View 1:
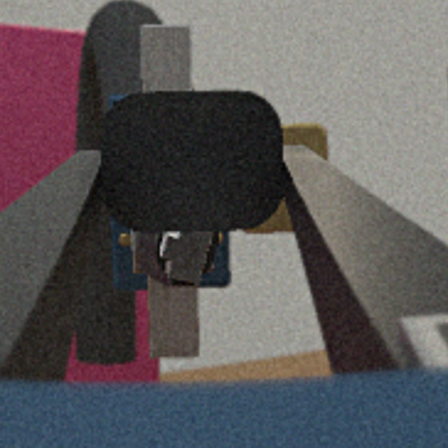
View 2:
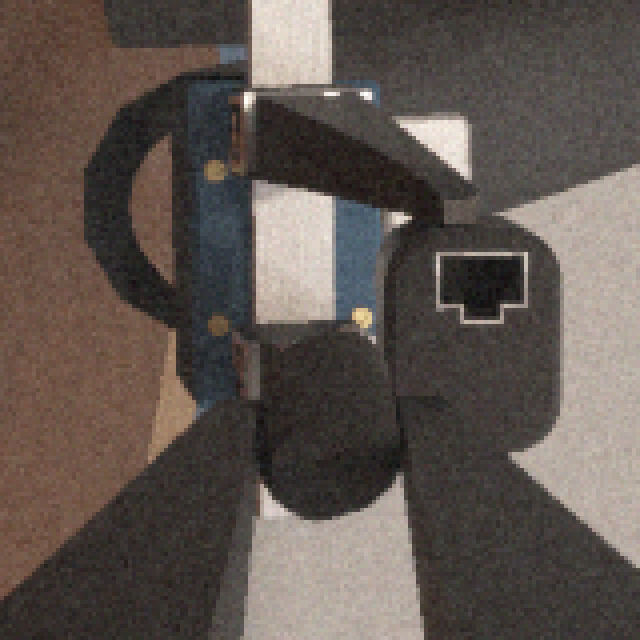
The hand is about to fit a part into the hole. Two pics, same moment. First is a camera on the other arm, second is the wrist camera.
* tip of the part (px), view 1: x=190, y=254
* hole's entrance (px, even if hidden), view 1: x=237, y=146
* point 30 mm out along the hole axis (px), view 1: x=231, y=138
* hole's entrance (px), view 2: x=482, y=280
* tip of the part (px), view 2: x=327, y=355
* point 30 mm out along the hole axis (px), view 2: x=515, y=312
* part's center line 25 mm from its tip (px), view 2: x=328, y=401
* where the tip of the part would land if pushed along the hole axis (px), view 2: x=327, y=354
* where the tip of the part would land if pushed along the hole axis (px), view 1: x=190, y=255
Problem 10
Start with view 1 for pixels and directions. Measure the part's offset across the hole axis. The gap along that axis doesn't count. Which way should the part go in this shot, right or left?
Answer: It should go right.
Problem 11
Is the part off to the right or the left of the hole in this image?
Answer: The left
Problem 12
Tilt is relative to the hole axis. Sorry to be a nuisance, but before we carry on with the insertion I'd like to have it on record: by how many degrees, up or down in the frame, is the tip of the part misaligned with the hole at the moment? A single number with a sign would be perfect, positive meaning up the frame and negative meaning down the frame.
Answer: +2°
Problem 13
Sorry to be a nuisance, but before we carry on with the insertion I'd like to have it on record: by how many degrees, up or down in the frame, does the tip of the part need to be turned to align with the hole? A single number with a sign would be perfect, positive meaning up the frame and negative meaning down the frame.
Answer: -2°
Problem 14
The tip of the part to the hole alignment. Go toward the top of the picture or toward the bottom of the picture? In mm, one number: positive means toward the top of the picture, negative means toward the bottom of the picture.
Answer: +21.9
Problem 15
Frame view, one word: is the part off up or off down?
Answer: down
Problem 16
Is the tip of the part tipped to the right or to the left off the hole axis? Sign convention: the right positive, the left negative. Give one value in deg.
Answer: +3
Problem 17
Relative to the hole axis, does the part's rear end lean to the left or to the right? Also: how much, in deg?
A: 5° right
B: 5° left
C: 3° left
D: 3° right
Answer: C
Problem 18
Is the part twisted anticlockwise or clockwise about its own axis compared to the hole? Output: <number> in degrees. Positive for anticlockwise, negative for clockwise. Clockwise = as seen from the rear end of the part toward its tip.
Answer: +17
